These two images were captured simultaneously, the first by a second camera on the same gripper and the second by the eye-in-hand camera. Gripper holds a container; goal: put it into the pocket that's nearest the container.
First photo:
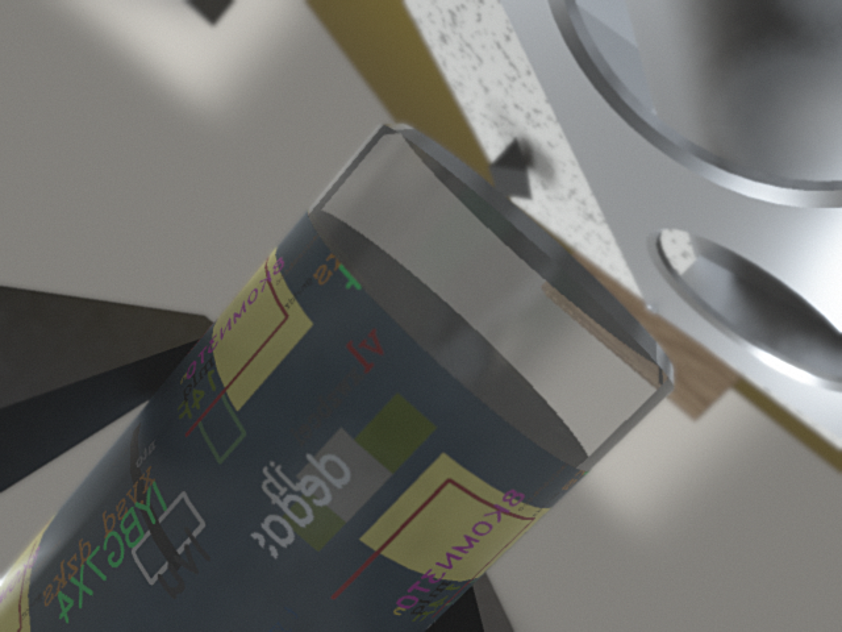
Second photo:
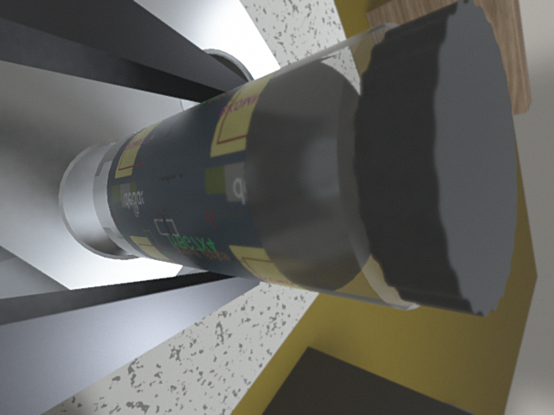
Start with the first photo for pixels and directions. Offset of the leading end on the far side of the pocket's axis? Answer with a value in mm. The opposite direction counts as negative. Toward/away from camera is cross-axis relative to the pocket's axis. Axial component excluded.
1.4
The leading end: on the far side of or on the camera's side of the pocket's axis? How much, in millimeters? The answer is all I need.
1.4 mm to the far side
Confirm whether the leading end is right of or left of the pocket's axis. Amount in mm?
1.4 mm right
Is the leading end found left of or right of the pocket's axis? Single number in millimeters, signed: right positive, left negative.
1.4
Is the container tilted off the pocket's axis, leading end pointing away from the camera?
No
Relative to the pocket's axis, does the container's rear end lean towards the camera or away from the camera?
Away
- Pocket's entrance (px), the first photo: [701, 54]
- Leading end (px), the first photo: [527, 248]
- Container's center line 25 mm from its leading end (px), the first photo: [425, 358]
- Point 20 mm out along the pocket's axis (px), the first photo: [607, 152]
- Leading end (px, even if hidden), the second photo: [161, 195]
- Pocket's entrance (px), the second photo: [129, 199]
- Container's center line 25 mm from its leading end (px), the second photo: [189, 192]
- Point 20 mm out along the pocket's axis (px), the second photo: [143, 198]
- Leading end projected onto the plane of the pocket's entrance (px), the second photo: [132, 196]
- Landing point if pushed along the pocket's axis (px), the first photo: [704, 64]
